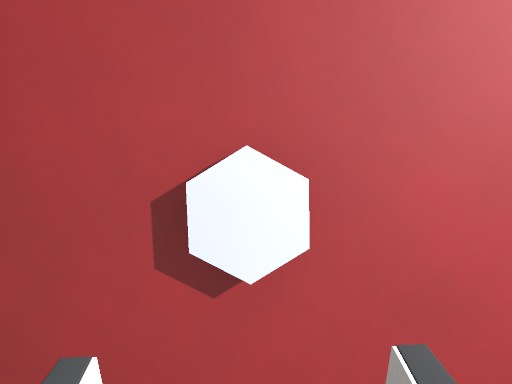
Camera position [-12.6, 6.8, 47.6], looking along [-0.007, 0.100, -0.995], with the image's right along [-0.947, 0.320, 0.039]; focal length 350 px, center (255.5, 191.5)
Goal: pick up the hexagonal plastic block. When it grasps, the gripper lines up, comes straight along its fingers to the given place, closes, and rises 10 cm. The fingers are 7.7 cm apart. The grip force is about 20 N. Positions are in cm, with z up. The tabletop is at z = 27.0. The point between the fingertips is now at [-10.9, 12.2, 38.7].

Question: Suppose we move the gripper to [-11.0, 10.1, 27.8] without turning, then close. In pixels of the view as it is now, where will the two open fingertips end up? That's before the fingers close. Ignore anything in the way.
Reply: [166, 224] and [301, 221]

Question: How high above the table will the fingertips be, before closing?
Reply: 0.8 cm

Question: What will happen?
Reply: A finger hits the hexagonal plastic block on the way in.

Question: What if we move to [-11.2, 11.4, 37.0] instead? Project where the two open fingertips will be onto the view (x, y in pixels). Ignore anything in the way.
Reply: [123, 315] and [367, 307]

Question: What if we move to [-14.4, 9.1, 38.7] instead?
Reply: [189, 225] and [481, 218]

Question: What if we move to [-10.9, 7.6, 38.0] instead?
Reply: [50, 211] and [331, 205]

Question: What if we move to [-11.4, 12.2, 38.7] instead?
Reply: [120, 371] and [405, 359]
